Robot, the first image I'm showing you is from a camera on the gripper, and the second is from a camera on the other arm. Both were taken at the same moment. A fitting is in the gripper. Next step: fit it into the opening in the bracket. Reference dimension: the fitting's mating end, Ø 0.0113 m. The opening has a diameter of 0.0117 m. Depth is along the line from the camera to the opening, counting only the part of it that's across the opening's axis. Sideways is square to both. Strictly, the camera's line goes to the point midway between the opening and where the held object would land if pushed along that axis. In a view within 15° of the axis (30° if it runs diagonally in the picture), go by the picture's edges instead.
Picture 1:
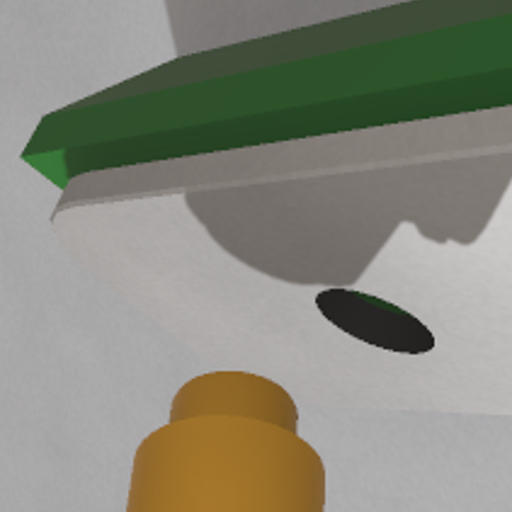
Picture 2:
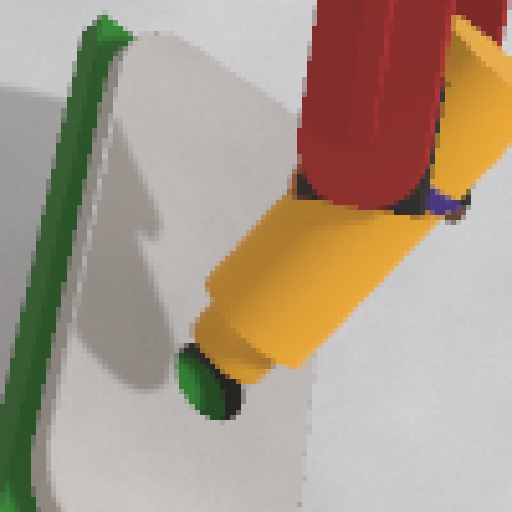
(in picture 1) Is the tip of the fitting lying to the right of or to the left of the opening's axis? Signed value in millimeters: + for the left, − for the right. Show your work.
Tip at (234,407), opening at (374,321)
Gap along the axis ≈ 12.1 mm
Pushed straight in, it lands at (284,285)
Its miss has a component of 97.2 px to the left
Scale that way ≈ 10.81 px/mm
Offset = 97.2 / 10.81 = 9.0 mm
Final answer: +9.0
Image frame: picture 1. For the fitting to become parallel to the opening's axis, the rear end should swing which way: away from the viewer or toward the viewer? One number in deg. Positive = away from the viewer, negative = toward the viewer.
+18
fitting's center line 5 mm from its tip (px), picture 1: (230,458)
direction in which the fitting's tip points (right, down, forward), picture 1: [0.06, -0.59, 0.80]
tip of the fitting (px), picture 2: (223,354)
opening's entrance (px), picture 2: (209,381)
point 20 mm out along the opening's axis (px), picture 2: (308,315)
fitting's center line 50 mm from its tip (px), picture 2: (493,65)
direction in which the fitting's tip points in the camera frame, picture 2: [-0.63, 0.70, 0.34]
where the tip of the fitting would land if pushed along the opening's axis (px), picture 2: (164,394)
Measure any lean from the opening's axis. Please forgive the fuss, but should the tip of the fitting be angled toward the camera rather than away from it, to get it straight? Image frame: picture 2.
No
